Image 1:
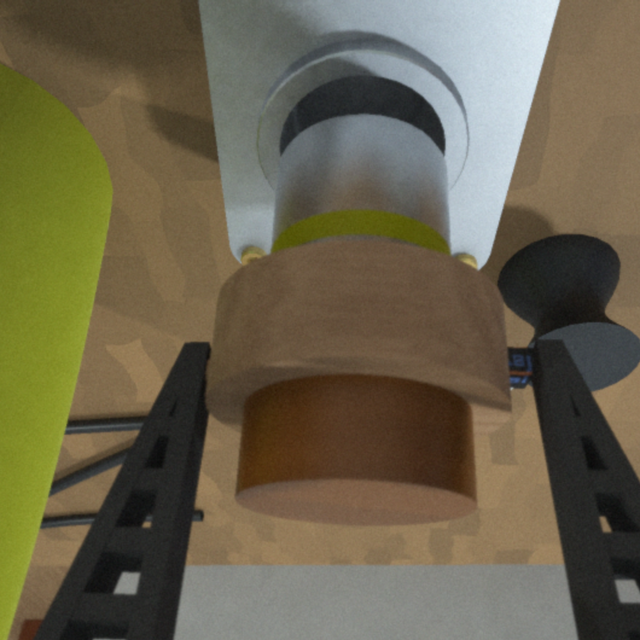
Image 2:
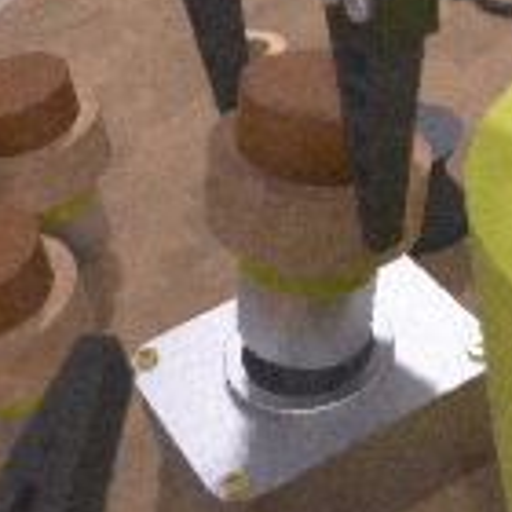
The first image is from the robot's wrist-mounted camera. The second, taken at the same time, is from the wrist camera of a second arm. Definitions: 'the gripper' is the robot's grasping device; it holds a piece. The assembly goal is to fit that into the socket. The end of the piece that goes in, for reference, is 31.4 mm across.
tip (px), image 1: (362, 170)
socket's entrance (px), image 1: (362, 152)
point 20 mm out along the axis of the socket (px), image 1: (362, 220)
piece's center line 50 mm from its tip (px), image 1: (356, 428)
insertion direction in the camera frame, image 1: [0.04, -0.76, 0.65]
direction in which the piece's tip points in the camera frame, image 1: [0.04, -0.90, 0.43]
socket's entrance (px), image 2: (307, 346)
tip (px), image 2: (303, 328)
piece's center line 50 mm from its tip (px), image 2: (320, 135)
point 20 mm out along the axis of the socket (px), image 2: (292, 283)
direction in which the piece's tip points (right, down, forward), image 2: [-0.17, 0.82, 0.55]
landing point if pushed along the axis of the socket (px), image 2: (307, 346)
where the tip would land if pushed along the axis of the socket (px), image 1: (362, 152)
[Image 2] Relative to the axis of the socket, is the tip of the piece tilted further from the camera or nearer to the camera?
nearer
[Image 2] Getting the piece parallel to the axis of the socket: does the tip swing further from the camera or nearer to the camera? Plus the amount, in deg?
further, 5°
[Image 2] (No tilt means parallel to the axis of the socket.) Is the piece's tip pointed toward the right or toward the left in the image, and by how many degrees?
Toward the left, 14°
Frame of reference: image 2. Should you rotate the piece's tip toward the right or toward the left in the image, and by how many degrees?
Toward the right, 14°
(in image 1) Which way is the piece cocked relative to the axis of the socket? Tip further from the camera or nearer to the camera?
nearer
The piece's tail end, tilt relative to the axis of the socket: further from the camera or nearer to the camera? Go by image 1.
further
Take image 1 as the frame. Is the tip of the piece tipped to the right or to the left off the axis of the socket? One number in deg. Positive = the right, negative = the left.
1
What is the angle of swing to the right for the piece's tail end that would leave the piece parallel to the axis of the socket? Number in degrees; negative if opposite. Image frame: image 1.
1
